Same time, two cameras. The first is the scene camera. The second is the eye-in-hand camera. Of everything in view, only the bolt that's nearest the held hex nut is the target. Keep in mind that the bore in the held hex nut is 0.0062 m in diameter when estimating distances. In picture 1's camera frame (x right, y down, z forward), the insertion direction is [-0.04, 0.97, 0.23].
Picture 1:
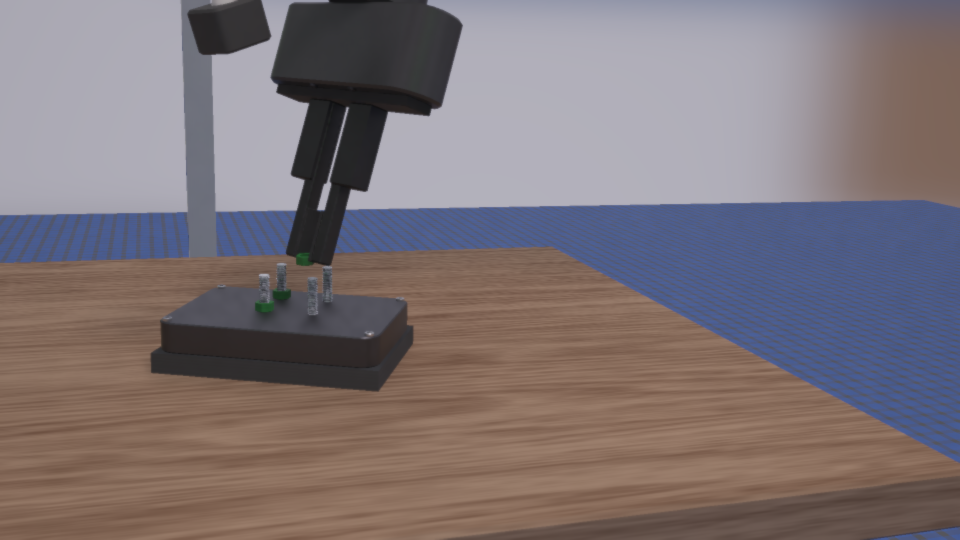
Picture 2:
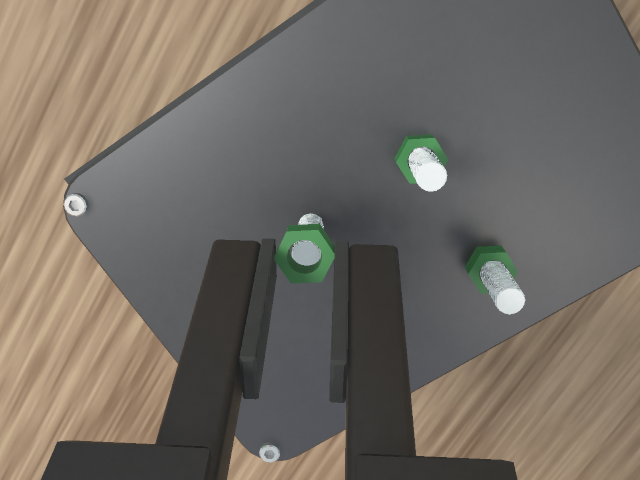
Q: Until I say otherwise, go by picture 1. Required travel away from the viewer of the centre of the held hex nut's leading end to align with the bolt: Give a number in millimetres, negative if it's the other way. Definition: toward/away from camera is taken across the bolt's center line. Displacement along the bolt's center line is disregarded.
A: 2
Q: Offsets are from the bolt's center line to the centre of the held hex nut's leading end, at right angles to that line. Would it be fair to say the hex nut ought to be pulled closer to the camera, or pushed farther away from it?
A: pushed
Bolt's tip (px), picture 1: (312, 278)
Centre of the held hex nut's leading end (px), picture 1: (305, 263)
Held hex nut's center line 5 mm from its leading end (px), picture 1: (305, 255)
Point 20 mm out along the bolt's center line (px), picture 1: (312, 244)
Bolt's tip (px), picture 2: (306, 255)
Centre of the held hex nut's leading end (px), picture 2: (306, 249)
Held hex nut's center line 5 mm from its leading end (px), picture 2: (304, 256)
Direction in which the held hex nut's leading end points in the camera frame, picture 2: [0.06, -0.24, 0.97]
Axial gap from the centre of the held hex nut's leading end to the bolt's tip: 9 mm
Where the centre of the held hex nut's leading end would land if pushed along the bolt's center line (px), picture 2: (308, 235)
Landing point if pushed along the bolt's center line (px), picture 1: (305, 279)
